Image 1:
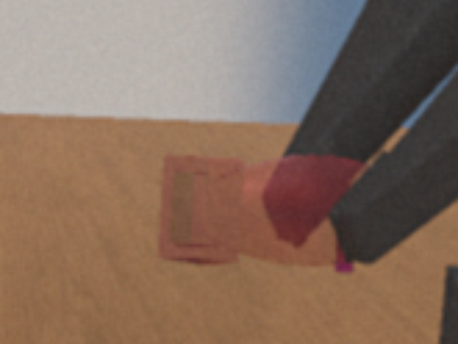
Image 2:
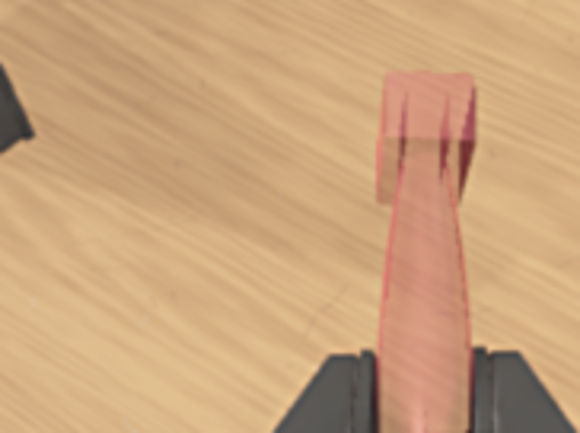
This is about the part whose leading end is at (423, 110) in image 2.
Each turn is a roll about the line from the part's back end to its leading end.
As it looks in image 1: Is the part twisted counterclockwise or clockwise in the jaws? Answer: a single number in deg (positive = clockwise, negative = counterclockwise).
-7
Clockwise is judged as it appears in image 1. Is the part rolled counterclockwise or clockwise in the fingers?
Counterclockwise
